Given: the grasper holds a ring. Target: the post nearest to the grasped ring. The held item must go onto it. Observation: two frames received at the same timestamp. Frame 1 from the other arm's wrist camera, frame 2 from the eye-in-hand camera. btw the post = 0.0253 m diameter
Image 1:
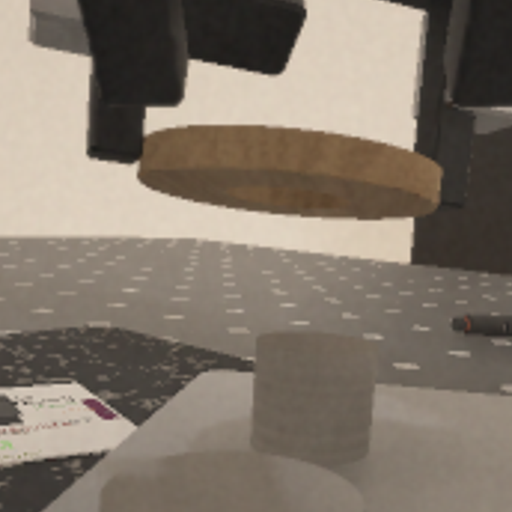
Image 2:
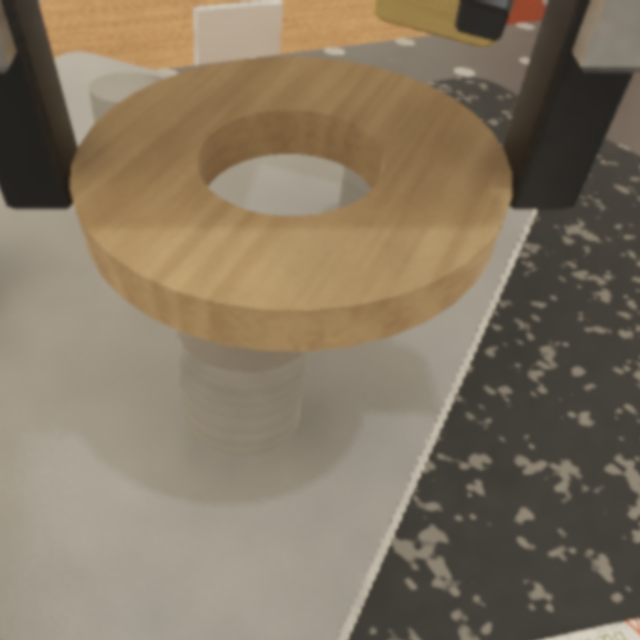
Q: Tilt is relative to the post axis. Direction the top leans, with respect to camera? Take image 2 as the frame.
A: Toward the camera.
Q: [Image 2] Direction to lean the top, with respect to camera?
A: Away from the camera.
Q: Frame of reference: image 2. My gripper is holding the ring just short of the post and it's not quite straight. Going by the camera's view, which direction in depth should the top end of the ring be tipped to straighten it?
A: Away from the camera
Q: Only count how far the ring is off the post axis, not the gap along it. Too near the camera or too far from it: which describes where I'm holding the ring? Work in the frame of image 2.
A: Too near the camera.
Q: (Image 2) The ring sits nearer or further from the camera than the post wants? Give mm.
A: Nearer, 6.7 mm.
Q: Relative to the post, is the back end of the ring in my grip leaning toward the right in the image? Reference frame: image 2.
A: No
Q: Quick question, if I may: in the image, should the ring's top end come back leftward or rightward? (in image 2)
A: It should come back 4° rightward.
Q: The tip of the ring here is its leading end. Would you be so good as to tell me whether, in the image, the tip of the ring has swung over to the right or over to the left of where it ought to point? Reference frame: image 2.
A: It has swung 4° over to the right.
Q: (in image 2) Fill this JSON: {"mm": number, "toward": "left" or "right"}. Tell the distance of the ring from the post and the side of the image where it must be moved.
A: {"mm": 6.0, "toward": "left"}
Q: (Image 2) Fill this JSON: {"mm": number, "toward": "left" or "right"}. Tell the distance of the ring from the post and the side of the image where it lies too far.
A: {"mm": 6.0, "toward": "right"}
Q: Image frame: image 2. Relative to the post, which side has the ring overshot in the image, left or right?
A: Right
